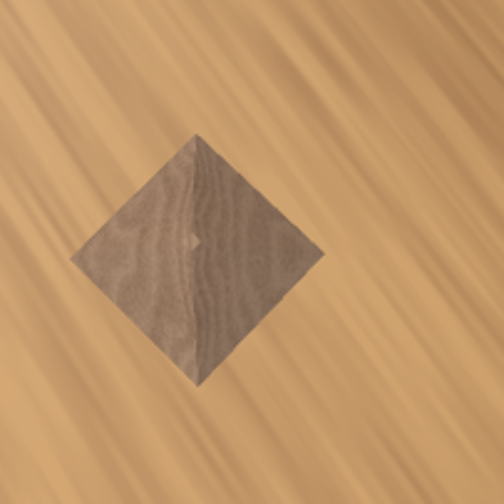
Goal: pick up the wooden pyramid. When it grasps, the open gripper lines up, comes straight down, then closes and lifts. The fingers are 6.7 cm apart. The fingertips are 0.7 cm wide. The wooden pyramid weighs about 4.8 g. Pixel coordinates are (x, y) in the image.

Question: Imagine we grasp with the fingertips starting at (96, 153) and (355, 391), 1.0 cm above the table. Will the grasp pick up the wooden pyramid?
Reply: No.
